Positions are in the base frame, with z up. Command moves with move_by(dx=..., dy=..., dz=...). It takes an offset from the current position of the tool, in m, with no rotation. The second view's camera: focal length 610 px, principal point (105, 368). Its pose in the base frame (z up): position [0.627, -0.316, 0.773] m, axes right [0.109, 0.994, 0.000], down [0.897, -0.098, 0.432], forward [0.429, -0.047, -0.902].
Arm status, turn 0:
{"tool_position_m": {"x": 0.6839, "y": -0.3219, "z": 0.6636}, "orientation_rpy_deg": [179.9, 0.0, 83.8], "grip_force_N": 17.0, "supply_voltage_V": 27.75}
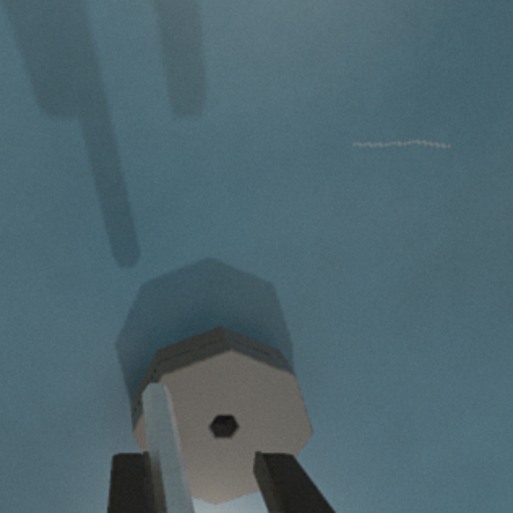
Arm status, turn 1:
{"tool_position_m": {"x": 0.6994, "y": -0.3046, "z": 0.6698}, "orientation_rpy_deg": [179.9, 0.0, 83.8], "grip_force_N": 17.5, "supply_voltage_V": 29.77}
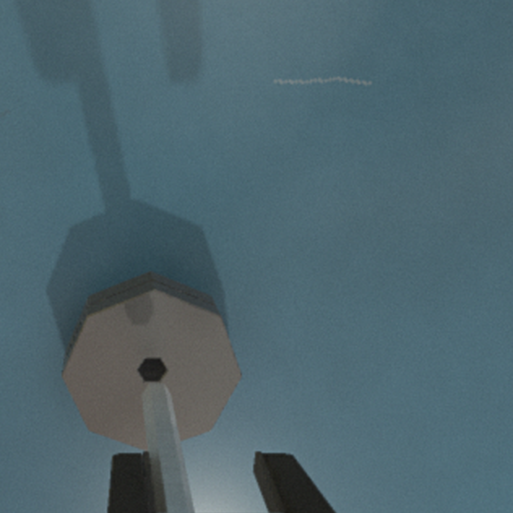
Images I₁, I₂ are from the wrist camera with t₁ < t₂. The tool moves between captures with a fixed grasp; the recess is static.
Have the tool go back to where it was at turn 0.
move_by(dx=-0.0155, dy=-0.0173, dz=-0.0062)

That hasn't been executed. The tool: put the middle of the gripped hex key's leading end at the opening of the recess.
move_by(dx=-0.0001, dy=0.0000, dz=-0.0129)
